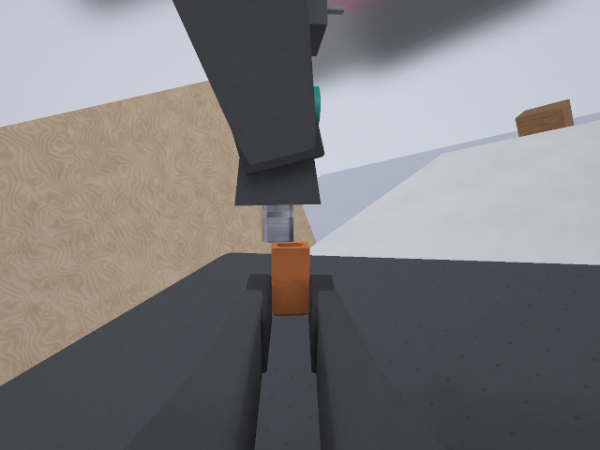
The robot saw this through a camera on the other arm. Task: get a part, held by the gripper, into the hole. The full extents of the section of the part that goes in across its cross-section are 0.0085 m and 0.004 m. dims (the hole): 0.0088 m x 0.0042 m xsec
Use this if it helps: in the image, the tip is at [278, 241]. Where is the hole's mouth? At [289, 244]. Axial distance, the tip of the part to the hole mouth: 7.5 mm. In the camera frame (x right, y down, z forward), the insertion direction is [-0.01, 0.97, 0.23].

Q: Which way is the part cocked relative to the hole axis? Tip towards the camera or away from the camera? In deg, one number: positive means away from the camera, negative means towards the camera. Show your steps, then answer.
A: If it were straight, the part would be seen about 74° from end-on
It's seen about 82° from end-on
Its tail end leans 82 - 74 = 8° away from the camera, so its tip points towards the camera
Answer: -8
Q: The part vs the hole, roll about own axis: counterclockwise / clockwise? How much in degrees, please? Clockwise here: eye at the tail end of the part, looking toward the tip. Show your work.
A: Across its tip, its midline runs from [262, 241] to [293, 240]
Matched to the hole, that would run from [262, 241] to [293, 240]
So it's rolled about 0°
Answer: 0 degrees
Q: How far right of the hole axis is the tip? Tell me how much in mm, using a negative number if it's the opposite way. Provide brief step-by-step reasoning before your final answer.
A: Tip at [278, 241], hole at [289, 244]
Gap along the axis ≈ 7.5 mm
Pushed straight in, it lands at [278, 268]
Its miss has a component of 11.4 px left
Scale that way ≈ 3.4 px/mm
Offset = 11.4 / 3.4 = 3.4 mm
Answer: -3.4
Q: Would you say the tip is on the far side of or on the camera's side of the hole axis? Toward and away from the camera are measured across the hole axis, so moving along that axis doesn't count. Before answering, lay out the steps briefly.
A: Tip at [278, 241], hole at [289, 244]
Gap along the axis ≈ 7.5 mm
Pushed straight in, it lands at [278, 268]
Its miss has a component of 23.4 px towards the camera
Scale that way ≈ 1.07 px/mm
Offset = 23.4 / 1.07 = 21.9 mm
Answer: Camera's side
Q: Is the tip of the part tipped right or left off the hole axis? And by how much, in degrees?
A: Right, 1 degree
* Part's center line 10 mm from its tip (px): [277, 202]
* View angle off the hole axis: 73 degrees
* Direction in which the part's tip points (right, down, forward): [0.01, 0.99, 0.10]
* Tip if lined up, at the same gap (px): [289, 222]
